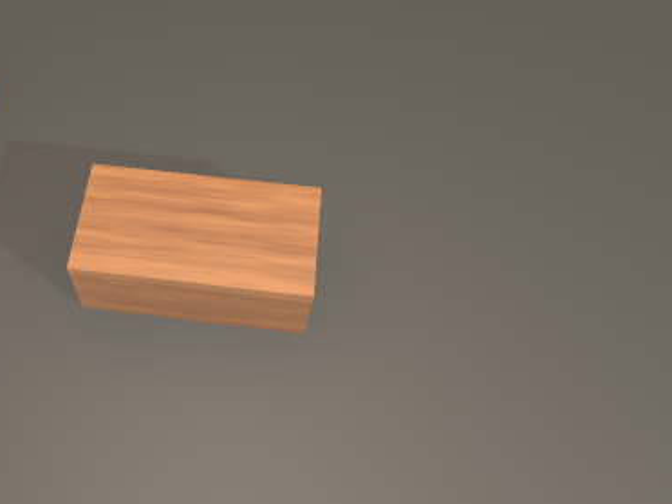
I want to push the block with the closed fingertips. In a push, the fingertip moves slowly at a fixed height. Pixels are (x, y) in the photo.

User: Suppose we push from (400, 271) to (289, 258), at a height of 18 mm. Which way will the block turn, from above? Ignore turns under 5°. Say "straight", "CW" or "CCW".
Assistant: straight
